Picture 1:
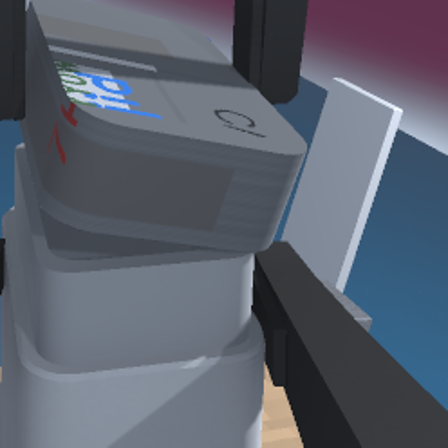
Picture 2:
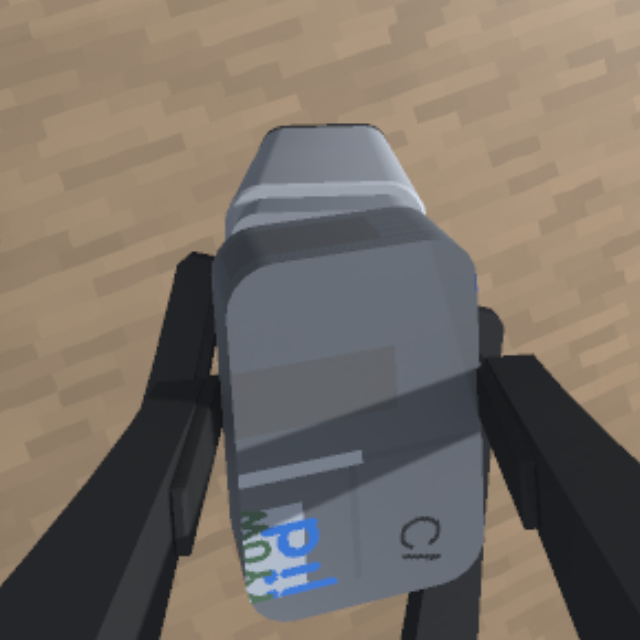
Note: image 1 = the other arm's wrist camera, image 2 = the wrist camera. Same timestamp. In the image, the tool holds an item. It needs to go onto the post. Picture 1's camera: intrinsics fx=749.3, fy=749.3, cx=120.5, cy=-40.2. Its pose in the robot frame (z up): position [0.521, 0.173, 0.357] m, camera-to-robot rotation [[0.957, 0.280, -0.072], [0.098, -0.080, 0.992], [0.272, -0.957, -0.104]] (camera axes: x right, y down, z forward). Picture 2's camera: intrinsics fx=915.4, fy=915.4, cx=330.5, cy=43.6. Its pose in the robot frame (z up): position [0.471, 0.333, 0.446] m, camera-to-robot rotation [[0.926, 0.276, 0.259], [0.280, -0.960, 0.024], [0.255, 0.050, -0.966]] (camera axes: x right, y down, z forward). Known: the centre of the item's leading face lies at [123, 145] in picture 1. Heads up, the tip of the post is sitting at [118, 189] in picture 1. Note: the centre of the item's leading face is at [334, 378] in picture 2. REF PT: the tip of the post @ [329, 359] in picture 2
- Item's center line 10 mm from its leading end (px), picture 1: [142, 88]
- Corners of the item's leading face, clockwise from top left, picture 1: [5, 62], [173, 95], [287, 259], [41, 227]
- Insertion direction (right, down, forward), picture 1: [-0.03, 0.99, 0.12]
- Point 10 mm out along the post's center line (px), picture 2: [330, 384]
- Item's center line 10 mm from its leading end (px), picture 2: [352, 413]
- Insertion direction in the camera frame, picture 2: [-0.01, -0.02, 1.00]
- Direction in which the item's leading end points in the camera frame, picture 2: [-0.26, -0.14, 0.96]
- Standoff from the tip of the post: 7.4 mm
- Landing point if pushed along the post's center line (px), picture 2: [333, 360]
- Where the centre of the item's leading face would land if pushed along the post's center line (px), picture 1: [122, 189]
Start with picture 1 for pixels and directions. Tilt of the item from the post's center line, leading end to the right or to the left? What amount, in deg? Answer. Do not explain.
Left, 15 degrees
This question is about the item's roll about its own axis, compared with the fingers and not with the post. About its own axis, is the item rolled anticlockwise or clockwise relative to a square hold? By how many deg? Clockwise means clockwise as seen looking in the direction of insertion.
Clockwise, 1 degree
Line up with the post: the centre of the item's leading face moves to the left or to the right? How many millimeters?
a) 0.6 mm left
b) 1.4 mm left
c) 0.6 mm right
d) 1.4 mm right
a
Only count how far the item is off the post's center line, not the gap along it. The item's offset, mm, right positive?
0.6 mm
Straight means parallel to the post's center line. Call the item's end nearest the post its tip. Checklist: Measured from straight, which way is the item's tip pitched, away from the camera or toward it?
The tip is pitched 4° away from the camera.
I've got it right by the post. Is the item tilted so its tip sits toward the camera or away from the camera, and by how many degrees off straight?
Tip away from the camera, 4°
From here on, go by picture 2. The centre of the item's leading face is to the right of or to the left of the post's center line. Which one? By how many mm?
Right, 0.6 mm
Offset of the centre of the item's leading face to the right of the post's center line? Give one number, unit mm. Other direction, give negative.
0.6
